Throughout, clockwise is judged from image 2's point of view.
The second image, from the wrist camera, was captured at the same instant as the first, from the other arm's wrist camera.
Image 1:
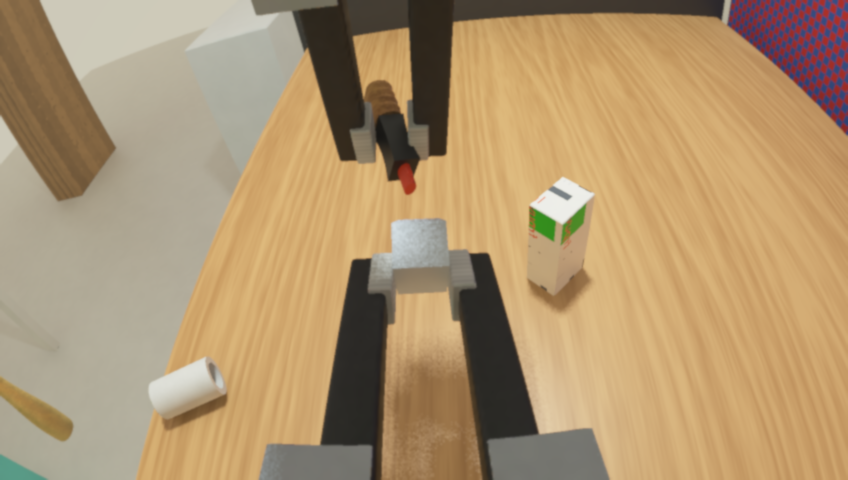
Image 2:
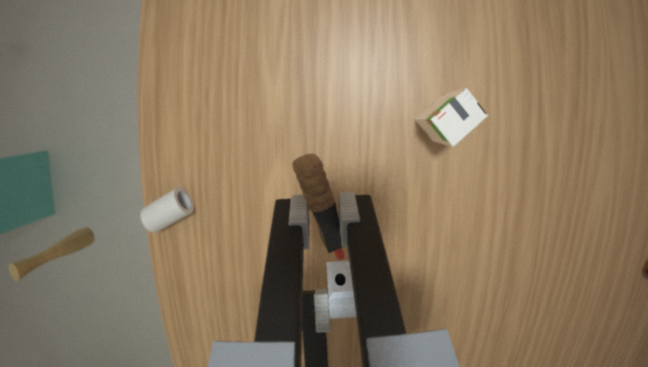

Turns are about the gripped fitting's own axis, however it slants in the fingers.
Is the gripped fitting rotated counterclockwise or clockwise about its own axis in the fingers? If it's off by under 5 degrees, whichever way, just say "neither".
Counterclockwise
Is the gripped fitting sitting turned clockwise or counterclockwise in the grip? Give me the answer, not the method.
Counterclockwise
